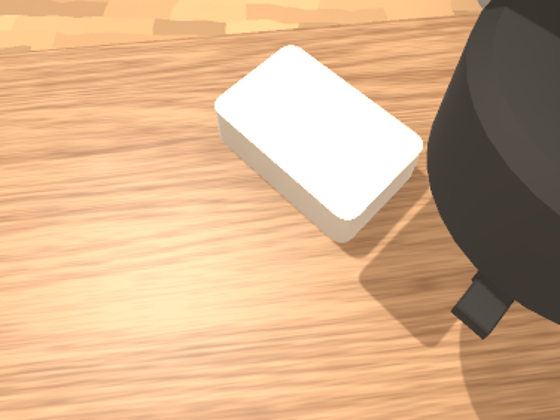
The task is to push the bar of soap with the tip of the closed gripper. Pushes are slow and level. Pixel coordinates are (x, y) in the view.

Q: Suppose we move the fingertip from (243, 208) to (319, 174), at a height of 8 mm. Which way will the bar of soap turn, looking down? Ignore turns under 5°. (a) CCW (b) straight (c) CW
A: a
